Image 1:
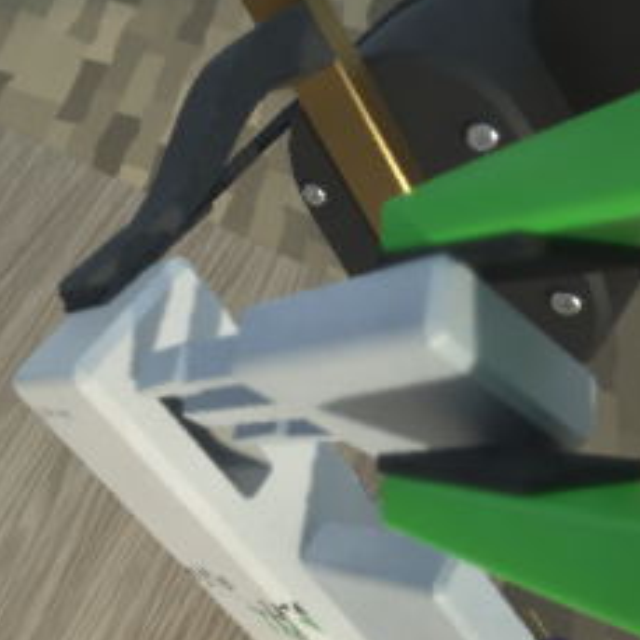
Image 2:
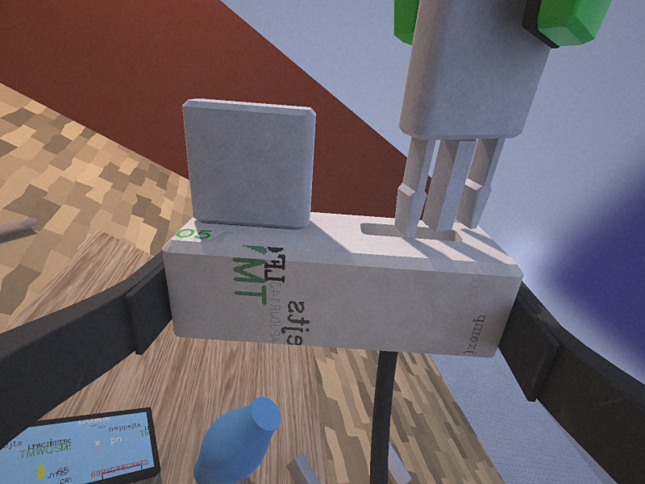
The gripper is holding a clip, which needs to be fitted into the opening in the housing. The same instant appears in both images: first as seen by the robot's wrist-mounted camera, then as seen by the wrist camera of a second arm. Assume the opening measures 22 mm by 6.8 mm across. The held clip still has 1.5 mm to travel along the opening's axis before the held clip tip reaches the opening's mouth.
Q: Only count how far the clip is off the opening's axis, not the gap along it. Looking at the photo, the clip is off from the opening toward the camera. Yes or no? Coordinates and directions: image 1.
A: Yes
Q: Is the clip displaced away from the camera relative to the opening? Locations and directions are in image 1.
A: No
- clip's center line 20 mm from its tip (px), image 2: (460, 134)
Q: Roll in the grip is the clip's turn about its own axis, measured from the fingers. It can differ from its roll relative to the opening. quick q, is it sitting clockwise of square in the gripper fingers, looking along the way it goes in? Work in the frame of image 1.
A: yes
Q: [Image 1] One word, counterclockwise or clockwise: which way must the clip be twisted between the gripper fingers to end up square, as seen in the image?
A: counterclockwise
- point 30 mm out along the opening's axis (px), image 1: (397, 433)
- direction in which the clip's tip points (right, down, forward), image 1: [-0.59, 0.12, 0.80]
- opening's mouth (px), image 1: (215, 429)
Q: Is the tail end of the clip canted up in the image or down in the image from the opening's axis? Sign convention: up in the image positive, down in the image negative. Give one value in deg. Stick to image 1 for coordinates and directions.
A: 3.6
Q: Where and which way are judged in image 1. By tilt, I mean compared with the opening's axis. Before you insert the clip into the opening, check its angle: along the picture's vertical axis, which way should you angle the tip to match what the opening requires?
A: Up
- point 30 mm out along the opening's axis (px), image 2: (438, 82)
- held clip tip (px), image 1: (196, 401)
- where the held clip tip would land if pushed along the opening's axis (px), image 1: (189, 401)
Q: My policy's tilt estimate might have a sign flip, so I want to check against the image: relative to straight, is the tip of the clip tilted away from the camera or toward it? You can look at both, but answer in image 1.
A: The tip is tilted toward the camera.
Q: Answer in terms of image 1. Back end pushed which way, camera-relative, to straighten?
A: Toward the camera.
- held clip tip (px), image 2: (436, 227)
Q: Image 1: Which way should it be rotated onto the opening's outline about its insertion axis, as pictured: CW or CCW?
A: CW
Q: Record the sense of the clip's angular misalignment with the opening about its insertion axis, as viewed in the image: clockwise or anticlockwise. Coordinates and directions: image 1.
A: anticlockwise
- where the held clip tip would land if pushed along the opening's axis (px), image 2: (434, 233)
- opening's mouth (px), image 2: (410, 231)
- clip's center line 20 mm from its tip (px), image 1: (313, 386)
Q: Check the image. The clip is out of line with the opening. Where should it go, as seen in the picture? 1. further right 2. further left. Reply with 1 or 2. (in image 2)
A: 2
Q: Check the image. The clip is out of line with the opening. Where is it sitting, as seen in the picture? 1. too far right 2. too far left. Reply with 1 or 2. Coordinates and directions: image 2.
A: 1
